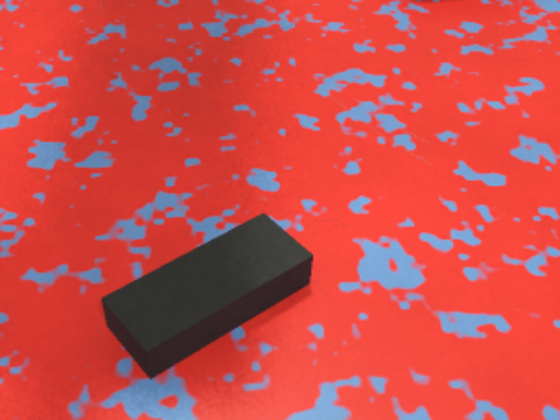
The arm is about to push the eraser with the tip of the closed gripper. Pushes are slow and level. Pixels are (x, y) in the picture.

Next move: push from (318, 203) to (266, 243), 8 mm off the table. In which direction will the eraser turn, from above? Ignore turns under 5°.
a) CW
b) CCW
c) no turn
c
